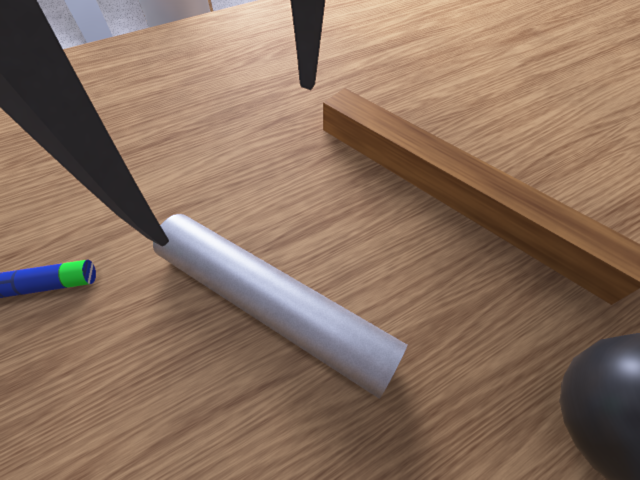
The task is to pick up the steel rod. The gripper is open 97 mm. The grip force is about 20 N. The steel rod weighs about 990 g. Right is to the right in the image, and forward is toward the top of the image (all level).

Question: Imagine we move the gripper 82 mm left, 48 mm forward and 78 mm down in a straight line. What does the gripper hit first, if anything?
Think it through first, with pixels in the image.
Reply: Path of the gripper's tip: [246, 151] to [151, 190]
Height above the table: 111 mm to 33 mm
Nothing is in the way.
Answer: Nothing
